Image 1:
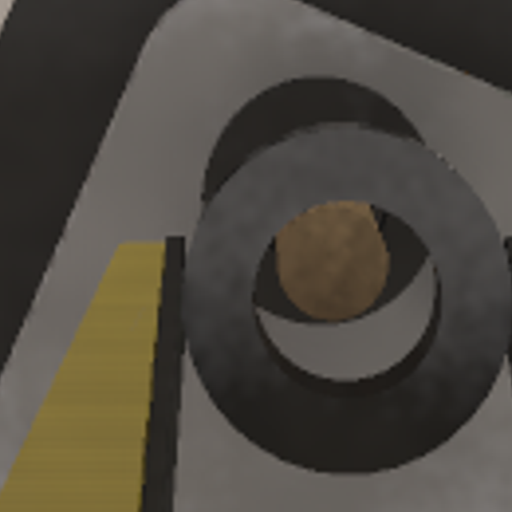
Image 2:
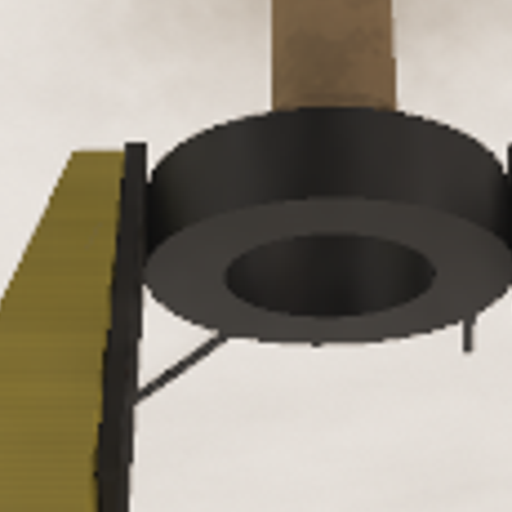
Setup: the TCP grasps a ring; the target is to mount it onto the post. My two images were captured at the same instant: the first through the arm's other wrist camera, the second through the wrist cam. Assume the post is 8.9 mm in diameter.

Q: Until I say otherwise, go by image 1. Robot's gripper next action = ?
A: It's lined up and straight, so slide it straight on.
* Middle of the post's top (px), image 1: (332, 262)
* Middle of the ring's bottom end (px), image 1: (344, 285)
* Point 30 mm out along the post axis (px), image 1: (346, 335)
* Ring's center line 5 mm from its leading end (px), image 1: (346, 296)
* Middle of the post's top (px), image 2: (335, 119)
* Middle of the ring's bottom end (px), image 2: (326, 186)
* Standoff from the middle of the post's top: 5 mm
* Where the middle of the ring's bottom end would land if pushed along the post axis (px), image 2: (324, 113)
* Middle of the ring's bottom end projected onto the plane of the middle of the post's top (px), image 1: (342, 274)
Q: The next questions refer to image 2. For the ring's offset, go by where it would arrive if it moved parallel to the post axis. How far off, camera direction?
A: 1 mm too close to the camera.
